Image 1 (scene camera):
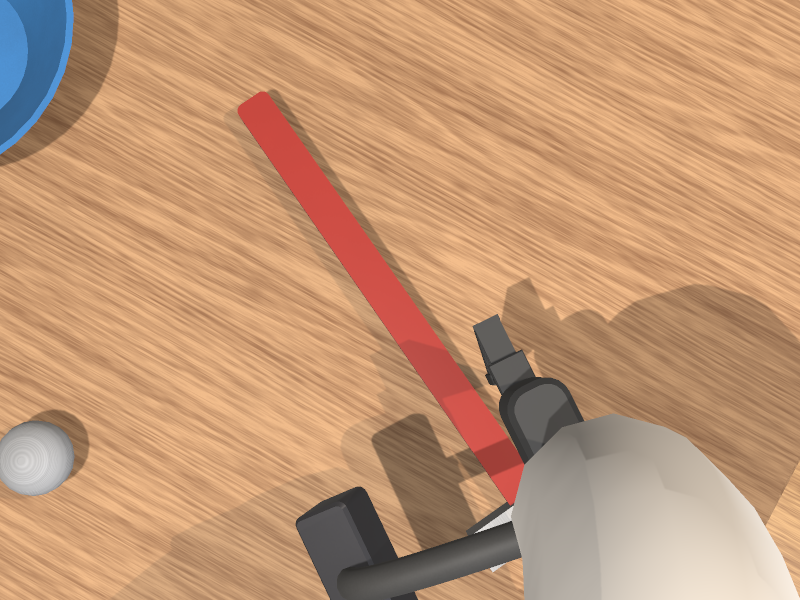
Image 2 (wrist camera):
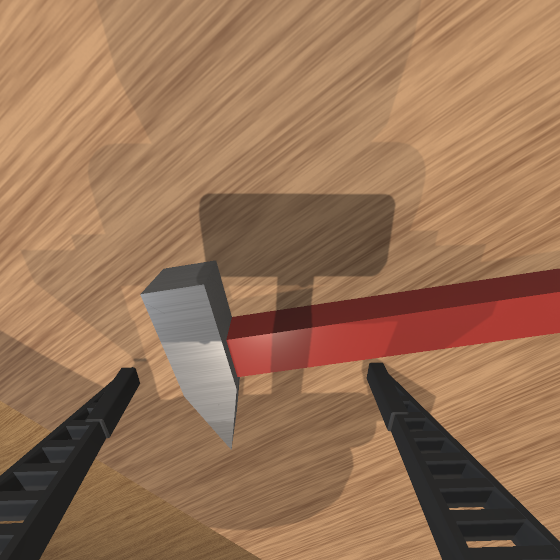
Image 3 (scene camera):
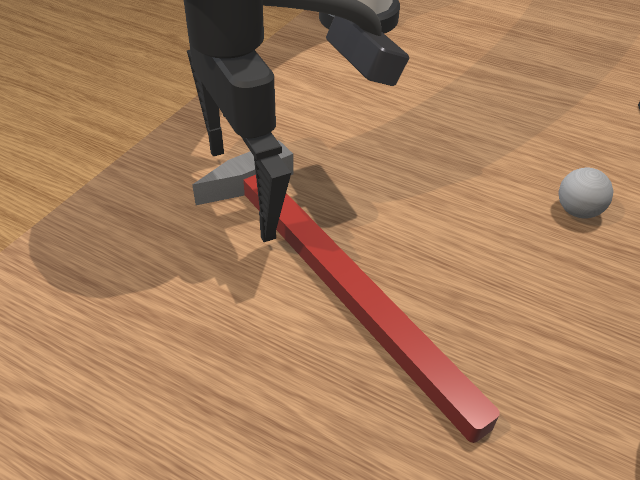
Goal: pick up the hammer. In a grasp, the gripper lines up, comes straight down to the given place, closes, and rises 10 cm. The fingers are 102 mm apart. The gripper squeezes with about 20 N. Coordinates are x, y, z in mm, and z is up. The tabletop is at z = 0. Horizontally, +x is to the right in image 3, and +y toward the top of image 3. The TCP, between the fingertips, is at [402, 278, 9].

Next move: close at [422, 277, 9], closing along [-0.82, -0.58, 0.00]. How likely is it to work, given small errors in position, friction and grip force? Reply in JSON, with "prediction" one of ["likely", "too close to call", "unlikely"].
{"prediction": "likely"}
